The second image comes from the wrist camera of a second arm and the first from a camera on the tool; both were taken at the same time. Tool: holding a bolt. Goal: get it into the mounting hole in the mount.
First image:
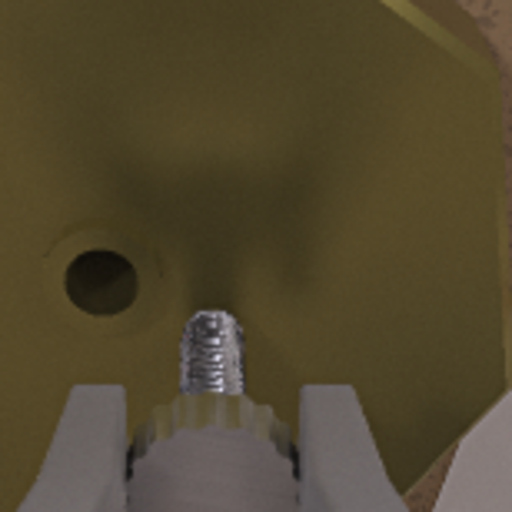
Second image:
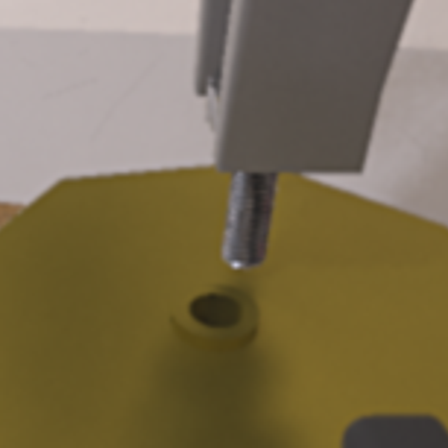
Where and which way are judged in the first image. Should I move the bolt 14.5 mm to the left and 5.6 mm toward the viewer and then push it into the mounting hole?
Yes. It's already straight, so go ahead.
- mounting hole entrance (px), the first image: (101, 283)
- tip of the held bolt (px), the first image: (212, 335)
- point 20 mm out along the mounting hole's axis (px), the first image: (89, 369)
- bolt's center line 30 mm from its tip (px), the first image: (212, 476)
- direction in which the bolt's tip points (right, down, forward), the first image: [0.00, -0.62, 0.79]
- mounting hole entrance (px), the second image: (216, 310)
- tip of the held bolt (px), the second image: (243, 256)
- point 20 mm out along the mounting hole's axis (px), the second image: (229, 211)
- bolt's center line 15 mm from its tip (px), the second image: (253, 185)
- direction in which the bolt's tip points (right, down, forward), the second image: [-0.07, 0.81, 0.58]
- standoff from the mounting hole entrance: 1.1 mm
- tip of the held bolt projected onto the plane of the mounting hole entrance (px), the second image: (242, 261)
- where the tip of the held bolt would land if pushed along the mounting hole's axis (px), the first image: (212, 331)
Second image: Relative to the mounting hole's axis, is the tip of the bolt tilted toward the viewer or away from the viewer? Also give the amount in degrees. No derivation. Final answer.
0°
